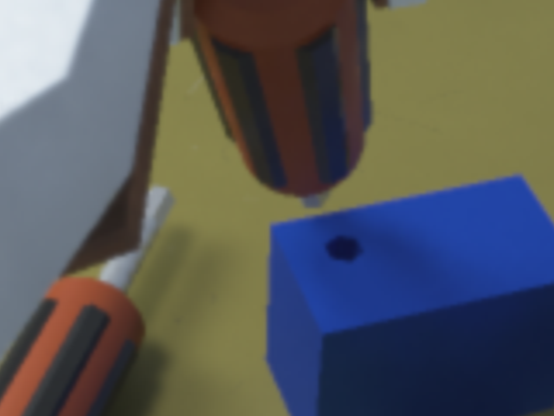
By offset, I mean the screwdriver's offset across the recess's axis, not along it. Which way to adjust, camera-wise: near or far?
Near.

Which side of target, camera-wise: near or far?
Far.

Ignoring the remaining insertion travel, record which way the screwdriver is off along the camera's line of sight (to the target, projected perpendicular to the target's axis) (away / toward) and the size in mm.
Away, 12.6 mm

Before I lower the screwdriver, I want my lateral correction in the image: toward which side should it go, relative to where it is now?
The right.

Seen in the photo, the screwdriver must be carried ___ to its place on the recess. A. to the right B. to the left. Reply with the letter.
A

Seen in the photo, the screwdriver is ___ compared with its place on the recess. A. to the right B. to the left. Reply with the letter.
B

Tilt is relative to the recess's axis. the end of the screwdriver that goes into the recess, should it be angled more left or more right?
left

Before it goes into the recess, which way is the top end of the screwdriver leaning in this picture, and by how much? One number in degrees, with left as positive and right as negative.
3°

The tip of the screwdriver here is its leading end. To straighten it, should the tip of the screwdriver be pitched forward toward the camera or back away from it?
The tip should be pitched forward toward the camera.

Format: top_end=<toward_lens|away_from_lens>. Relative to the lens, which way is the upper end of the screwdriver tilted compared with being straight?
top_end=toward_lens

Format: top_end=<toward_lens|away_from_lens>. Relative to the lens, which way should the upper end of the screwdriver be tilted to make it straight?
top_end=away_from_lens
